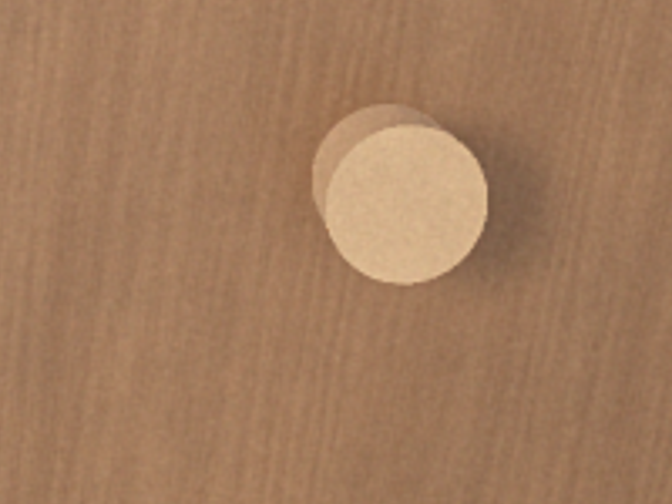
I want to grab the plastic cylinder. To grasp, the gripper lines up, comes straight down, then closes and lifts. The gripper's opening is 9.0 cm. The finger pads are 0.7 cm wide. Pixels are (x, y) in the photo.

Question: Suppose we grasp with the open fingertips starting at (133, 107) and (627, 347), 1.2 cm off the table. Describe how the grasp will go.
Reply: It's held firmly, and lifts cleanly.
